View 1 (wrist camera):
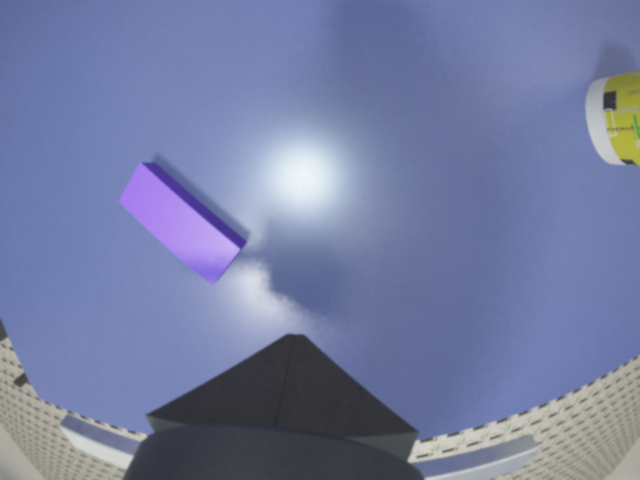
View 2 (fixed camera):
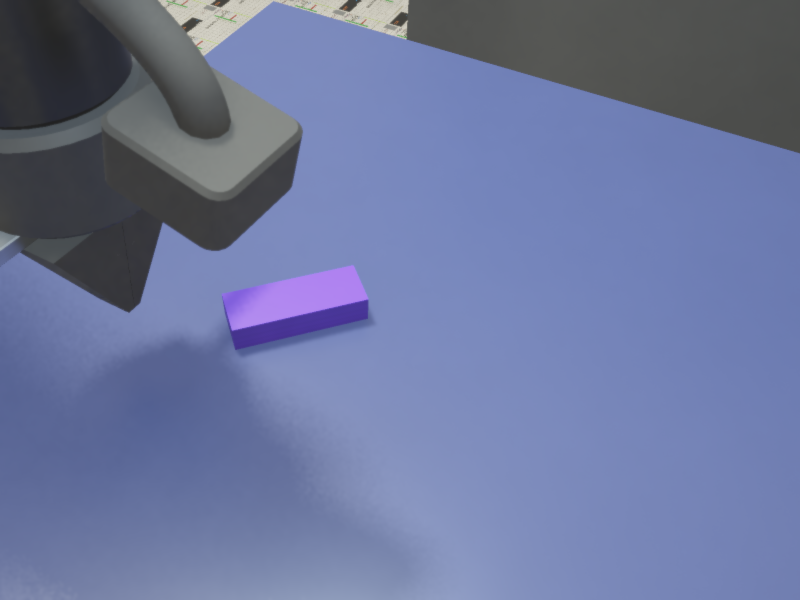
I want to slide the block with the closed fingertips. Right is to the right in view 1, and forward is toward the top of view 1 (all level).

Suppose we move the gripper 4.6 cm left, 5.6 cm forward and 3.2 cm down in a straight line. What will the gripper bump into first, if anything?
The block
